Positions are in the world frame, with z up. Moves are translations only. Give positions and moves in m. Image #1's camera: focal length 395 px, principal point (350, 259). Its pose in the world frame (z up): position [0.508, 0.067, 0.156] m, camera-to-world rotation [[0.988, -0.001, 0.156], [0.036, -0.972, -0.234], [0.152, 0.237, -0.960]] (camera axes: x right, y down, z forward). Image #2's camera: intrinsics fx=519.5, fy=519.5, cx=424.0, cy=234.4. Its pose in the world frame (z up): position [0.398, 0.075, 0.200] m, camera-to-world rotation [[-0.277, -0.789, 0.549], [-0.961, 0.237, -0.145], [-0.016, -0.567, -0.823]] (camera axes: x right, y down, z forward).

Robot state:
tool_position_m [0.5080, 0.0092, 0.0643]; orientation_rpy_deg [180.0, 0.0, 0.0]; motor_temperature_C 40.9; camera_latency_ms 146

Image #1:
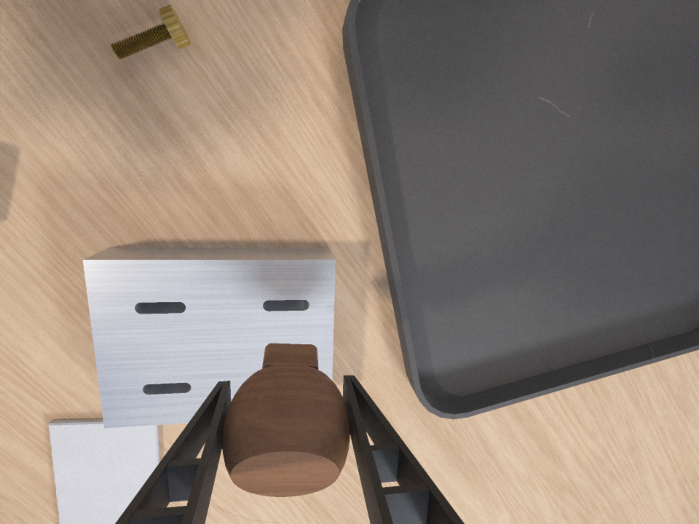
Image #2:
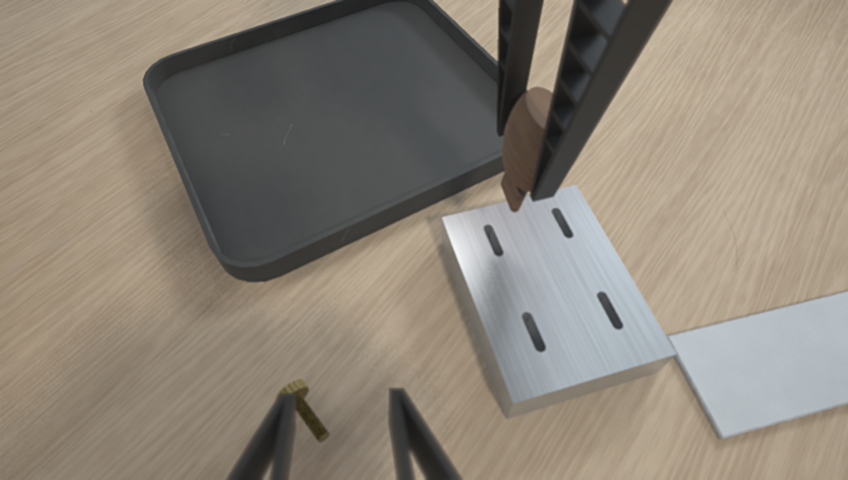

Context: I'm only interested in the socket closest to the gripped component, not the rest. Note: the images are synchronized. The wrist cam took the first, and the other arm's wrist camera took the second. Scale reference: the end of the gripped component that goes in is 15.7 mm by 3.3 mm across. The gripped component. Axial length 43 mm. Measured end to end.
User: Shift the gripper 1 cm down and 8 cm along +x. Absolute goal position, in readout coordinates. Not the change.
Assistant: [0.5880, 0.0092, 0.0543]
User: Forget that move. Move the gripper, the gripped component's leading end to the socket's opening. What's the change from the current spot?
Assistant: [-0.0016, 0.0045, -0.0251]
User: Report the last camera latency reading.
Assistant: 146 ms
